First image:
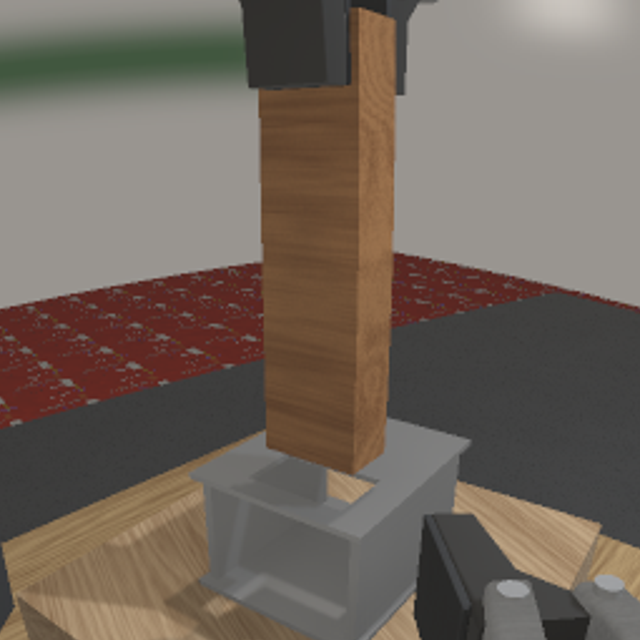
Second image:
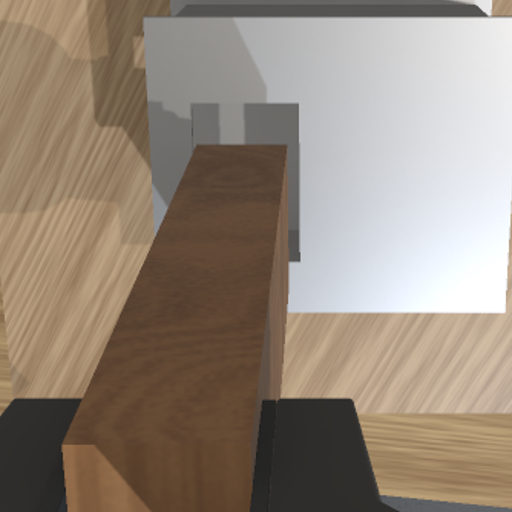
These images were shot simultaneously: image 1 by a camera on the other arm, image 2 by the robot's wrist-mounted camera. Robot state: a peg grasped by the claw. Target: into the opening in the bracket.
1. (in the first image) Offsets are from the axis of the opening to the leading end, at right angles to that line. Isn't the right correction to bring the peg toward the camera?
No
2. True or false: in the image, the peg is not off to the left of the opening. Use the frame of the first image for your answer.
True
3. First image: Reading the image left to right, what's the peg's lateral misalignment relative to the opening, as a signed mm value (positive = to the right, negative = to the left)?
+3.0 mm
